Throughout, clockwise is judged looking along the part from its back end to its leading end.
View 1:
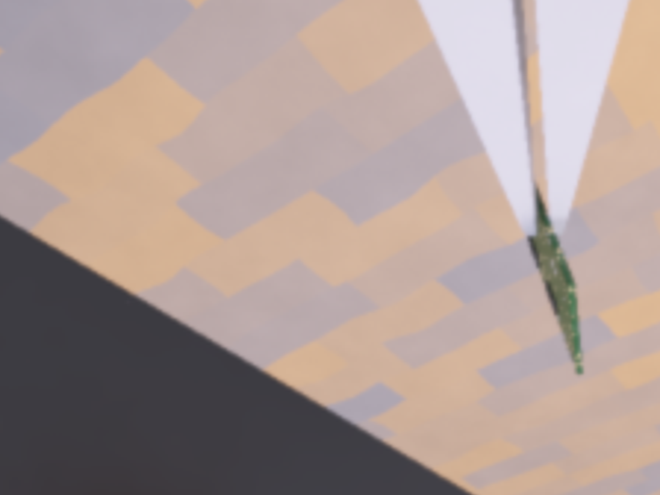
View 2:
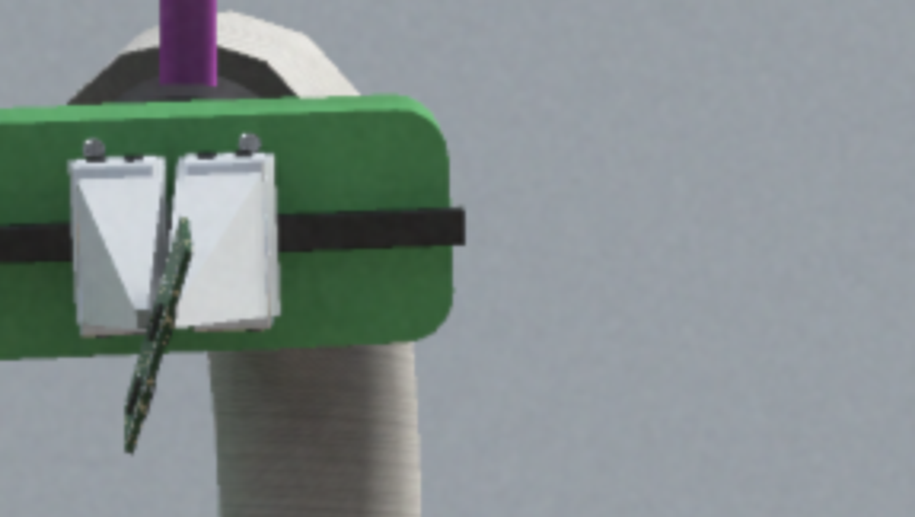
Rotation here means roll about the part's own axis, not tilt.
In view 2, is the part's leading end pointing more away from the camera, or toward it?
toward

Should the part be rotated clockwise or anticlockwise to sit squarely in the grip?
clockwise

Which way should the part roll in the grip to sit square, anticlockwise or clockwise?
clockwise
